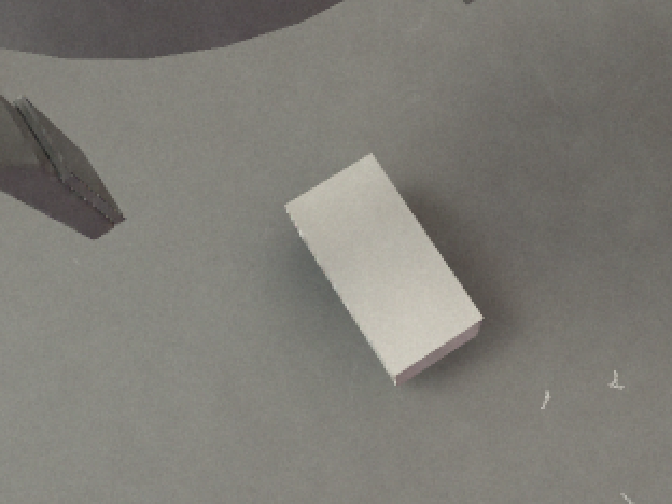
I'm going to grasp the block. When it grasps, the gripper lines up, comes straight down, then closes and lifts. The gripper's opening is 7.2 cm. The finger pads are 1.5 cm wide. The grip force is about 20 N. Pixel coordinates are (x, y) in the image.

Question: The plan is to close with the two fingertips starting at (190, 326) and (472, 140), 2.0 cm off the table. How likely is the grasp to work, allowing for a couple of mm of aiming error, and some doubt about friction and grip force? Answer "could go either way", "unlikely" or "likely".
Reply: could go either way
